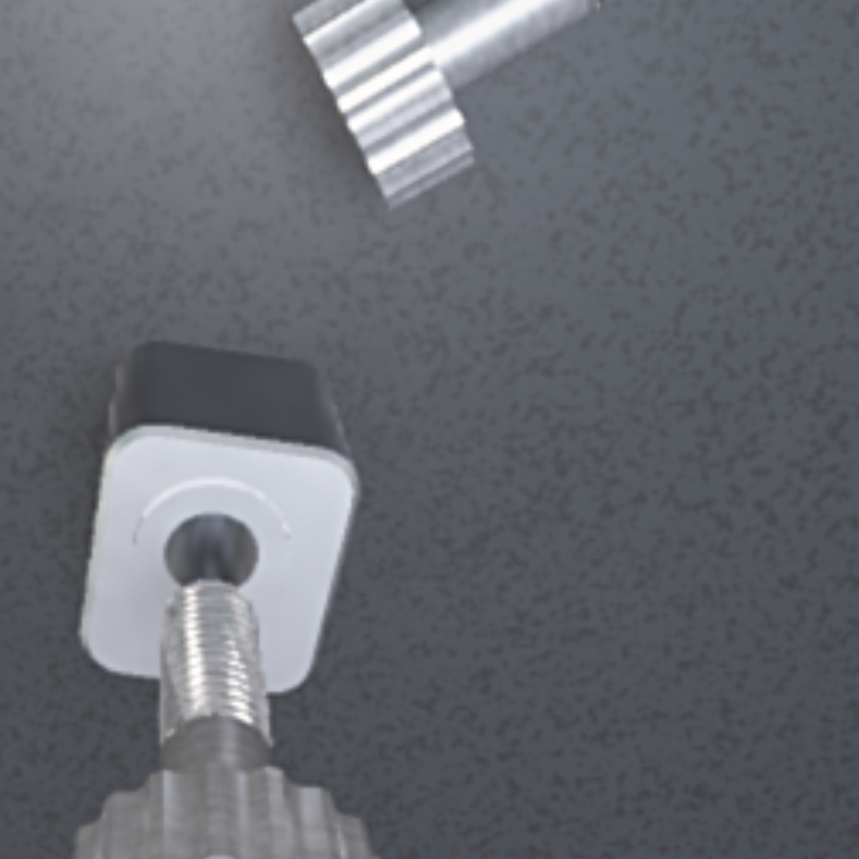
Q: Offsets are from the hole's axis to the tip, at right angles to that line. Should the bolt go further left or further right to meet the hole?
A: right

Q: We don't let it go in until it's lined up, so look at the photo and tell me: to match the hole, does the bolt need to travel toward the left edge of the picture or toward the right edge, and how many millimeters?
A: Toward the right edge, 1 mm

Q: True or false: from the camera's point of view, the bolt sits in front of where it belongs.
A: False

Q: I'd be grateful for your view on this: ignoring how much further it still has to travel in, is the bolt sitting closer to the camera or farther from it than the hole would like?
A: farther

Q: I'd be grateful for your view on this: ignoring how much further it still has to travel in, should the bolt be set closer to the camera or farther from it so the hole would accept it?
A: closer
